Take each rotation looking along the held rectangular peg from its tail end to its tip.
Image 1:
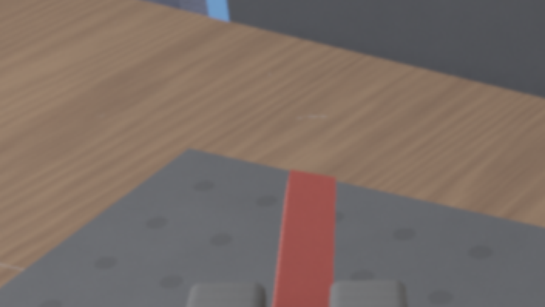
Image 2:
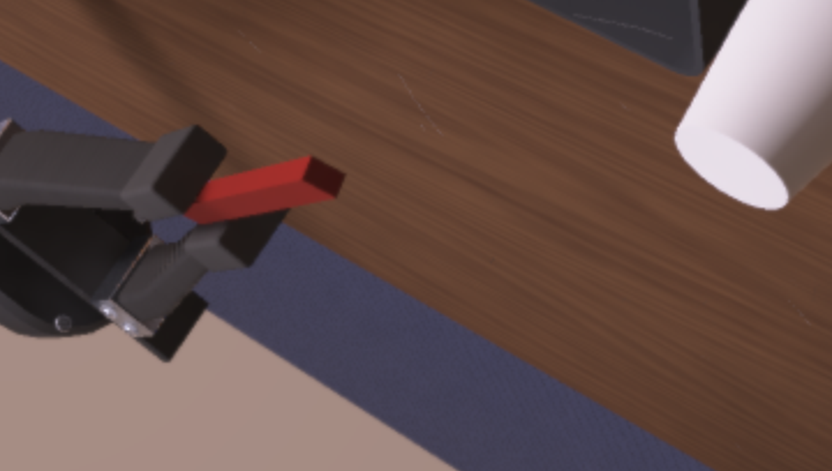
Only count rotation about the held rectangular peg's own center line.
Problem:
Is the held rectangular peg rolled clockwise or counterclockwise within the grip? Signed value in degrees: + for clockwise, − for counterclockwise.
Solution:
12
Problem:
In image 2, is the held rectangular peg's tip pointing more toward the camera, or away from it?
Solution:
toward
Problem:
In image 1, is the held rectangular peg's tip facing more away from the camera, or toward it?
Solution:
away
